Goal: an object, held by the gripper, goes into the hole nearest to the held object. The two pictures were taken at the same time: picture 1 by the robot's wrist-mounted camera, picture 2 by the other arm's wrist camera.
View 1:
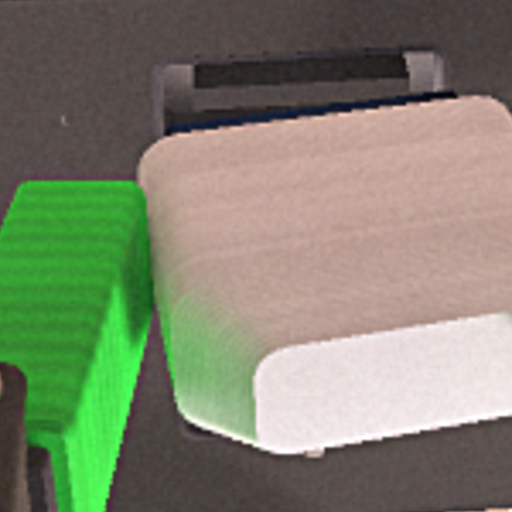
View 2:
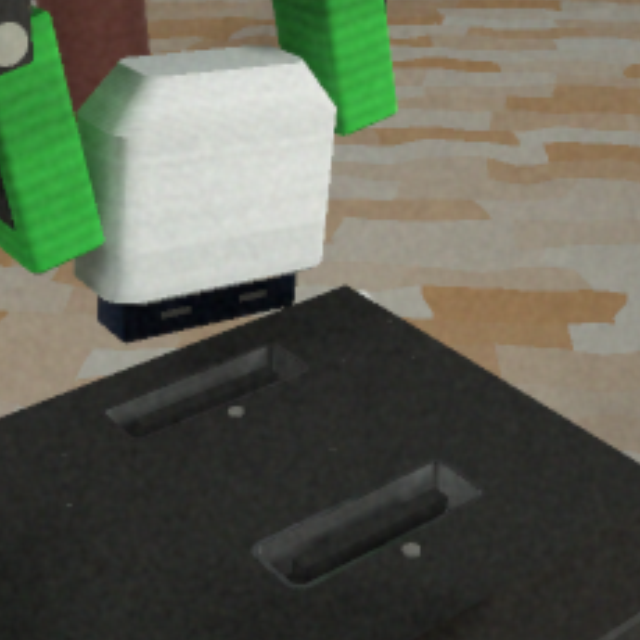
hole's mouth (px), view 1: [302, 98]
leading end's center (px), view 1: [314, 143]
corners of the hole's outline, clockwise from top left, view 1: [157, 65], [442, 51], [441, 129], [164, 144]
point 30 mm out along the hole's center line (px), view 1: [324, 286]
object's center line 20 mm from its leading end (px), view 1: [369, 275]
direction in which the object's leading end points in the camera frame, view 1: [-0.26, -0.44, 0.86]
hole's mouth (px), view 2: [206, 389]
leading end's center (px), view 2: [197, 313]
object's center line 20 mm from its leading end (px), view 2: [206, 161]
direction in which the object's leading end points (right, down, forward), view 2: [-0.08, 0.89, 0.44]
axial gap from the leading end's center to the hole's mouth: 10.6 mm
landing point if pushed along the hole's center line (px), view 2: [204, 384]
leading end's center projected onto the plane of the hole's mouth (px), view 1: [307, 85]
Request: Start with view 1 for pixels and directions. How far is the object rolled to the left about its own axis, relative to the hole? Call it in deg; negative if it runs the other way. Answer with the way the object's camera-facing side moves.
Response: 0
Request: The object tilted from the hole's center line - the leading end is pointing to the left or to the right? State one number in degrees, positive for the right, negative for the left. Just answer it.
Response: -8
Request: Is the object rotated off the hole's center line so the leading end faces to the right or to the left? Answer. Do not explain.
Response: left
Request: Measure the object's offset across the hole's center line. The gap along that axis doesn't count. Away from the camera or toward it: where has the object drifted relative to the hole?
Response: Toward it
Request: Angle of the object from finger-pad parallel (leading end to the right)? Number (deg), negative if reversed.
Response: -15
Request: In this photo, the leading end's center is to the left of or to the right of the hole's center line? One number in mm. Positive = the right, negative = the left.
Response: 0.5
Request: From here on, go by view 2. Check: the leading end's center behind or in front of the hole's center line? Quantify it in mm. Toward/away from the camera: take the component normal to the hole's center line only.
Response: 1.3 mm behind
